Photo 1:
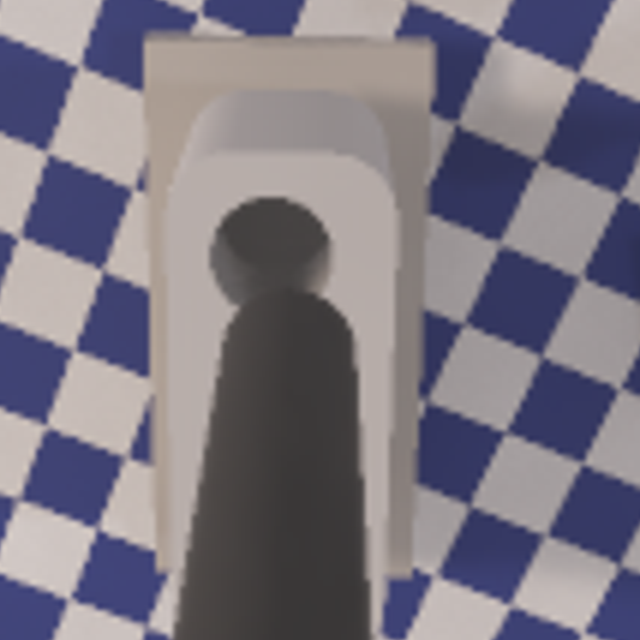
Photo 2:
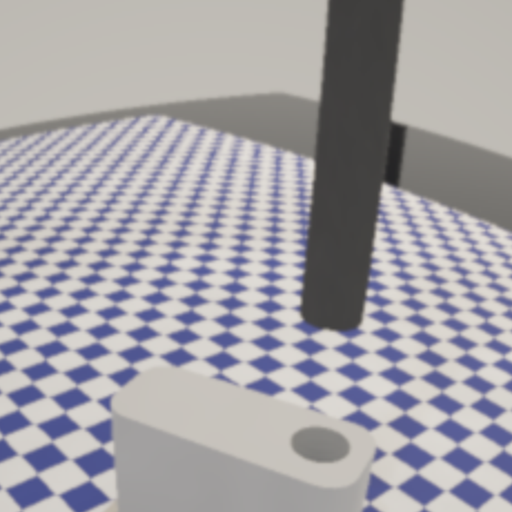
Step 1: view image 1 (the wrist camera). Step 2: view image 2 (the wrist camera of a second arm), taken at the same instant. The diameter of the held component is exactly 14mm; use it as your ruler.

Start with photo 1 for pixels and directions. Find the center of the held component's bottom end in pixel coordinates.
(289, 354)
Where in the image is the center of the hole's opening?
(271, 258)
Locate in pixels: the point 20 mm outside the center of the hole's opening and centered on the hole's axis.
(266, 303)
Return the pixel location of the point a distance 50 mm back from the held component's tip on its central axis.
(278, 543)
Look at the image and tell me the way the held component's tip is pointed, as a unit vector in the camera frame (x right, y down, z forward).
[0.00, -0.43, 0.90]
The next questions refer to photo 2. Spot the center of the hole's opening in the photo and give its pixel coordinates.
(320, 444)
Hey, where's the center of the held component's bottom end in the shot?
(331, 316)
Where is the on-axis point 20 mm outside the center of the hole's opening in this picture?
(330, 374)
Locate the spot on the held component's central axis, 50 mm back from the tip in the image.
(358, 85)
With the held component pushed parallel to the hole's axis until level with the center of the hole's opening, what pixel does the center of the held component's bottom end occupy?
(312, 448)
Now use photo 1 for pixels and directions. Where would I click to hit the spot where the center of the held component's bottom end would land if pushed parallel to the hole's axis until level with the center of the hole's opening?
(294, 266)
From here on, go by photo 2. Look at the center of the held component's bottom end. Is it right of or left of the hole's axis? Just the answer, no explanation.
left
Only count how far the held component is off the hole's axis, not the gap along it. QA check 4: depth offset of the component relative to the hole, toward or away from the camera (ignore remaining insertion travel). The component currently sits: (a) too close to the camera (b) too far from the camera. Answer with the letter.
a
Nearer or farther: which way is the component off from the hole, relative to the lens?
Nearer
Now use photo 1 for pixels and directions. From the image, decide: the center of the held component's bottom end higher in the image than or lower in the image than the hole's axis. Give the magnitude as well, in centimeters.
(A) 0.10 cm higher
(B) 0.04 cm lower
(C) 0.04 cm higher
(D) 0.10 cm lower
D
